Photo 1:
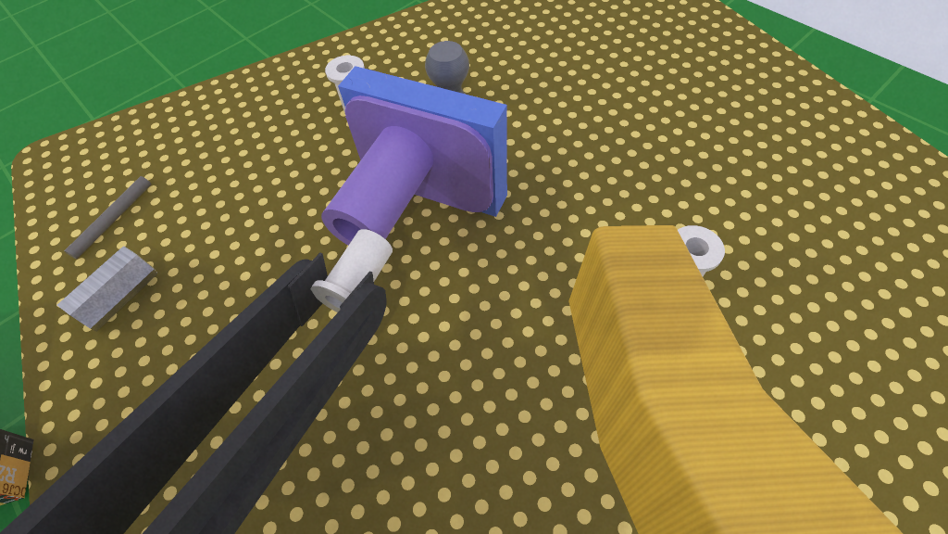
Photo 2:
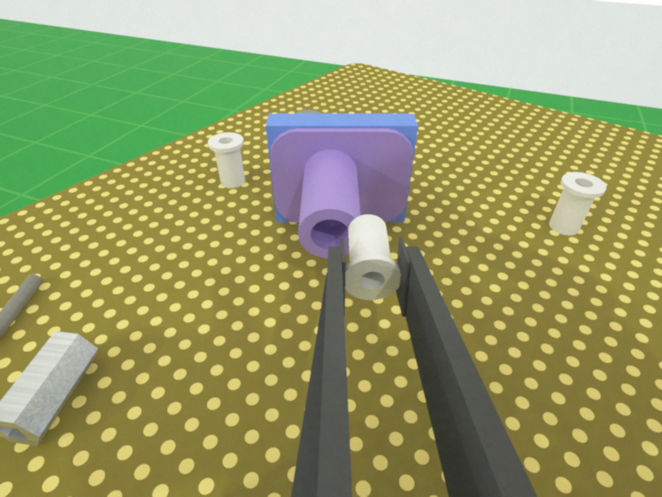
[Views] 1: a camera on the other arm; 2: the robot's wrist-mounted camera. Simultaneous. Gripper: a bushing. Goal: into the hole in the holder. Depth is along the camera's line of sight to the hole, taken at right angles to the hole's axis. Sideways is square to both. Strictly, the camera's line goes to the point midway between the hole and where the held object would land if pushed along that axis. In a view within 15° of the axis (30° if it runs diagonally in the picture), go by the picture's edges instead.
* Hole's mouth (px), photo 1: x=350, y=232
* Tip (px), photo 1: x=375, y=242
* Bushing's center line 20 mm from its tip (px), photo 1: x=342, y=293
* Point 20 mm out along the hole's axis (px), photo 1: x=318, y=279
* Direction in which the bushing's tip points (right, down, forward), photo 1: [0.41, -0.79, 0.46]
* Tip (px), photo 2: x=367, y=229
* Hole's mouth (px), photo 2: x=330, y=234
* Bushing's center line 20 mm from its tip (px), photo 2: x=371, y=272
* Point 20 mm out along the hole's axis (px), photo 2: x=329, y=275
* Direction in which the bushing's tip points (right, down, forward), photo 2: [0.00, -0.66, 0.76]
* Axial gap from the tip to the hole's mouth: 2.9 mm
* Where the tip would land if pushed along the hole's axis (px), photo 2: x=366, y=224
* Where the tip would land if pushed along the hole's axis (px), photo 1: x=379, y=235
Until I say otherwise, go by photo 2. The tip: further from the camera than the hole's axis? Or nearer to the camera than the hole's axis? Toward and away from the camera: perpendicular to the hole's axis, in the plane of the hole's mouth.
Nearer
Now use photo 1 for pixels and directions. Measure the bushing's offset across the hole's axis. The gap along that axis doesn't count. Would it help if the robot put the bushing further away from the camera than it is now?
Yes
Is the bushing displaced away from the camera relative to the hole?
No
